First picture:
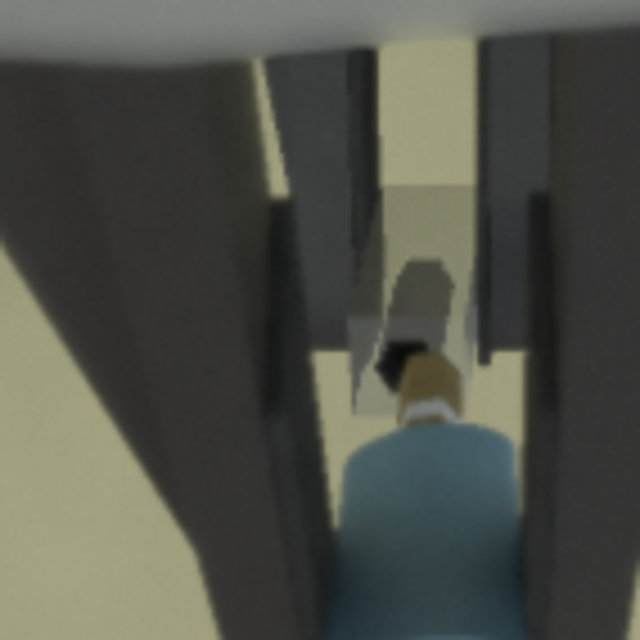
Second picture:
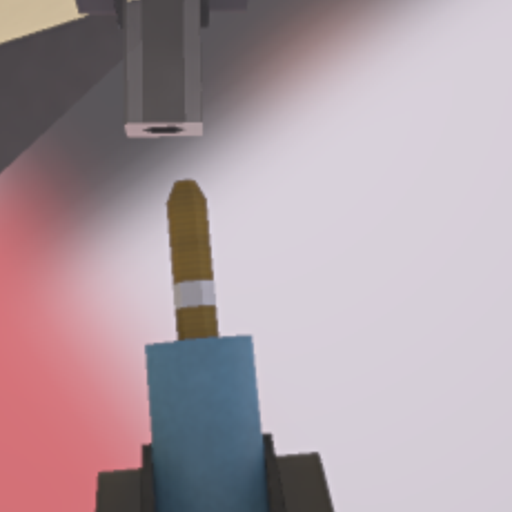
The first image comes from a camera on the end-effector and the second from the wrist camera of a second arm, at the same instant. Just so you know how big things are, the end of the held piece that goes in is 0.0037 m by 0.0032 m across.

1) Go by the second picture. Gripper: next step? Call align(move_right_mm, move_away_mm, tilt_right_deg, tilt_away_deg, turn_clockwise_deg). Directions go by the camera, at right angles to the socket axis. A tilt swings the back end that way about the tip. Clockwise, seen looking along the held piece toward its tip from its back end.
align(-1.8, 2.3, -4, 2, 8)
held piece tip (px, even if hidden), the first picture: (430, 367)
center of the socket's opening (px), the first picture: (407, 367)
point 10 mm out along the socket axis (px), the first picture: (394, 437)
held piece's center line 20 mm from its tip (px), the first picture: (427, 510)
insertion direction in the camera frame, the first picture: [0.07, -0.53, 0.85]
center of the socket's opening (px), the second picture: (164, 130)
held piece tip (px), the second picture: (184, 181)
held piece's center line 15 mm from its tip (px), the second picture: (199, 352)
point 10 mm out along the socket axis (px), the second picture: (165, 237)
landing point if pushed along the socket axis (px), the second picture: (183, 125)
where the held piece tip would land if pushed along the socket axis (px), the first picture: (436, 333)
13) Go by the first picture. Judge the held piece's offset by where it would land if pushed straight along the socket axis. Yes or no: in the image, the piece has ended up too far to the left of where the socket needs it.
No
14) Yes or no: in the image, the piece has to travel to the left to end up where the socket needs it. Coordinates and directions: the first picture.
Yes
